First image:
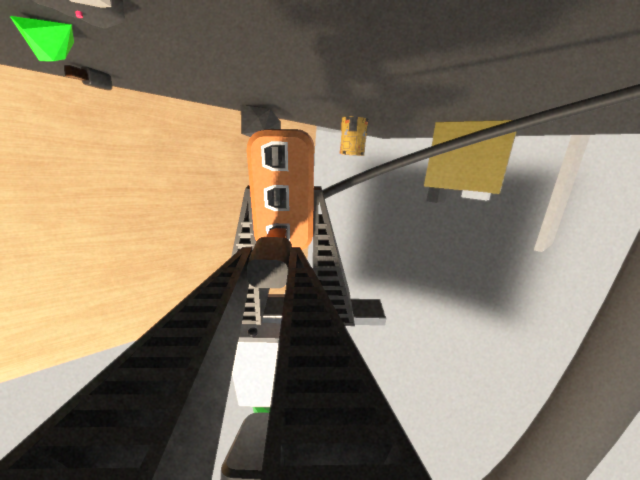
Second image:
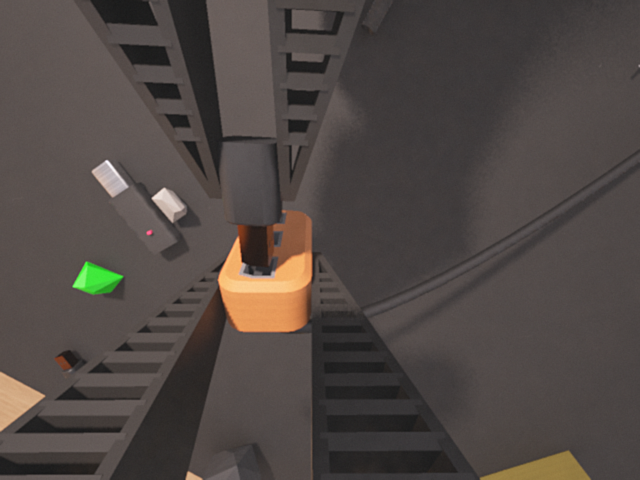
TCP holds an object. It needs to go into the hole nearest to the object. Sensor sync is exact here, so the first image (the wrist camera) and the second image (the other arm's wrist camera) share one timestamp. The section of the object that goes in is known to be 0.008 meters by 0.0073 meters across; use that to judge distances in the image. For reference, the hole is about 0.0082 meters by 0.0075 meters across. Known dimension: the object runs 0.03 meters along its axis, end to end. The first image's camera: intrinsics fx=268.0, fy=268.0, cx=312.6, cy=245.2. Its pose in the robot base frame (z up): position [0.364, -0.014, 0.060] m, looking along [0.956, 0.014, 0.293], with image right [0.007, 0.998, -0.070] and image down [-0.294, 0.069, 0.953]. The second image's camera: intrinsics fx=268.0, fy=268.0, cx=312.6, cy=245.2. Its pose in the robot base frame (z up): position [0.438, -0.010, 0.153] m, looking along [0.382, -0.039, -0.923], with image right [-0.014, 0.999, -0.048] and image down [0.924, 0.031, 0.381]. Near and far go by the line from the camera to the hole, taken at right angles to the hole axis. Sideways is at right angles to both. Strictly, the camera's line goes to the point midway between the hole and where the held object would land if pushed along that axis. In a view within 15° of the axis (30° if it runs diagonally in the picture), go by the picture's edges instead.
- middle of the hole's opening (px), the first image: (278, 234)
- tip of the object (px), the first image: (277, 237)
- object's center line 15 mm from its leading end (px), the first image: (273, 253)
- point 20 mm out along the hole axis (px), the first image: (270, 257)
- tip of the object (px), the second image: (257, 258)
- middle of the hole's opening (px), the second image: (259, 266)
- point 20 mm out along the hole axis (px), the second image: (250, 196)
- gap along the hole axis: 2.6 mm
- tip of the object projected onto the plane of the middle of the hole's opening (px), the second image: (258, 266)
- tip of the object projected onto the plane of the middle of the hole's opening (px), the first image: (278, 234)

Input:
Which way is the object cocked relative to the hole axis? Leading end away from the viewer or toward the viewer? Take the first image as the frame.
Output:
away

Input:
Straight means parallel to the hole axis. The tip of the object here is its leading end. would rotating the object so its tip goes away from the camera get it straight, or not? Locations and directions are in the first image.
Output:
no
